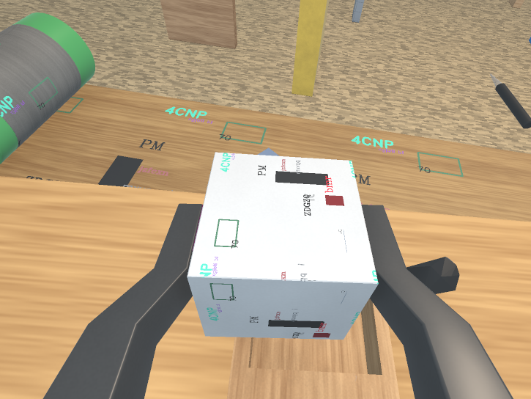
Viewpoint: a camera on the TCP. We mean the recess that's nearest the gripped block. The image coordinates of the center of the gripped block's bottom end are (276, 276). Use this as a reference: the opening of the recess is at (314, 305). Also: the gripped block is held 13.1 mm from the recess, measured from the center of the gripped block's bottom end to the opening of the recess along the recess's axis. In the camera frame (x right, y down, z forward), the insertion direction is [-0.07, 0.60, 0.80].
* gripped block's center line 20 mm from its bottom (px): (279, 252)
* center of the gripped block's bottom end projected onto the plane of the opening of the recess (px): (275, 287)
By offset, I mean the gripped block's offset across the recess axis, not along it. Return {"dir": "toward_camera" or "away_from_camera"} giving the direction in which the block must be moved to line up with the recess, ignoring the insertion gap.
{"dir": "toward_camera"}
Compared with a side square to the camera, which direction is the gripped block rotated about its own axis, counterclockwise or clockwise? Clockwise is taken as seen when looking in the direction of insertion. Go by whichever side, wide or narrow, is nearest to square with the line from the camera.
counterclockwise
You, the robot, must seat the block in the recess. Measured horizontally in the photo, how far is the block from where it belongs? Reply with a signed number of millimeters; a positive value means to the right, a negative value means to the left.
-20.8 mm
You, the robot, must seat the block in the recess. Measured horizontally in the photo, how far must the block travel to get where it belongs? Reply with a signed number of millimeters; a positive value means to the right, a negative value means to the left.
+20.8 mm
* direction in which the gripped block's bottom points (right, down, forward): [-0.08, 0.66, 0.75]
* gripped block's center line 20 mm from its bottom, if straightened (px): (278, 255)
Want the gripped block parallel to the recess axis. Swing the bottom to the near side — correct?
no
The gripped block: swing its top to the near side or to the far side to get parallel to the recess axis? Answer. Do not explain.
near side
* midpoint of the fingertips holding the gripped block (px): (281, 217)
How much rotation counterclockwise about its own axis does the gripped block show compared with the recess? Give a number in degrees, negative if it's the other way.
2
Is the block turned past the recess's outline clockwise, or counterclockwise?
counterclockwise
